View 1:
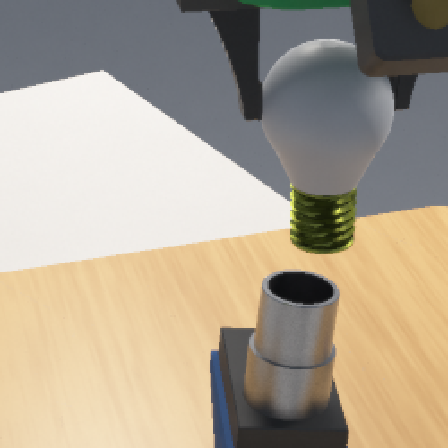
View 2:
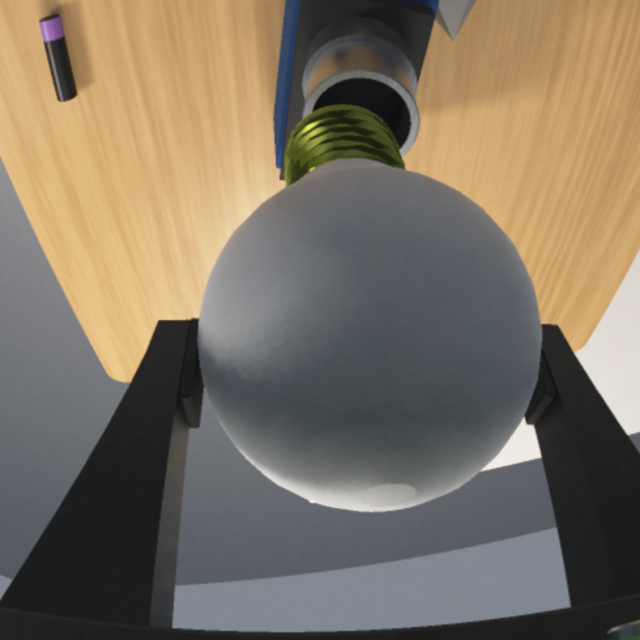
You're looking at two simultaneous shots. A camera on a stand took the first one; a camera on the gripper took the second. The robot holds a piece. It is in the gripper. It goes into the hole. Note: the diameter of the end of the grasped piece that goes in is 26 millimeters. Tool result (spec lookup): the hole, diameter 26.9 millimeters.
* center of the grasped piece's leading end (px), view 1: (322, 240)
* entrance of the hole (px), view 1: (301, 287)
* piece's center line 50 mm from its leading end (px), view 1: (326, 123)
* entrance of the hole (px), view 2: (361, 123)
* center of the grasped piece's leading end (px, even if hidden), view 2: (341, 151)
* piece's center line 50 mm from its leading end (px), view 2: (365, 306)
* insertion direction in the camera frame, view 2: [0.10, -0.81, 0.58]
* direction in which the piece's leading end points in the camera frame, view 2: [0.00, -0.81, 0.59]
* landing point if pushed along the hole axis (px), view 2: (343, 112)
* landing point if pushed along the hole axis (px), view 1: (314, 291)

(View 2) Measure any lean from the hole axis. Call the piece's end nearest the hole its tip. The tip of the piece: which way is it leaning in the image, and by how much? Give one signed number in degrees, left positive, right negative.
6°

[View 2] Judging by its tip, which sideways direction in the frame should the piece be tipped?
Right

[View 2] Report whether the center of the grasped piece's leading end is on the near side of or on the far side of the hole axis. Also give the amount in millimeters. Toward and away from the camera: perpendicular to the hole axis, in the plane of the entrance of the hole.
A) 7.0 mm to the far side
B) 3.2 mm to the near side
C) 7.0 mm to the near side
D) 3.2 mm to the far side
B

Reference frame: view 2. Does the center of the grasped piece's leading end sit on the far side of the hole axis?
no

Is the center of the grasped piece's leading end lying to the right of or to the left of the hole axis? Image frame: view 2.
left

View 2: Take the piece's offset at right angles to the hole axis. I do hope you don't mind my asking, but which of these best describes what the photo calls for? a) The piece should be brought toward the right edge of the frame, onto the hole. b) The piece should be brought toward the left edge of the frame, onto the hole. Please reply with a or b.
a
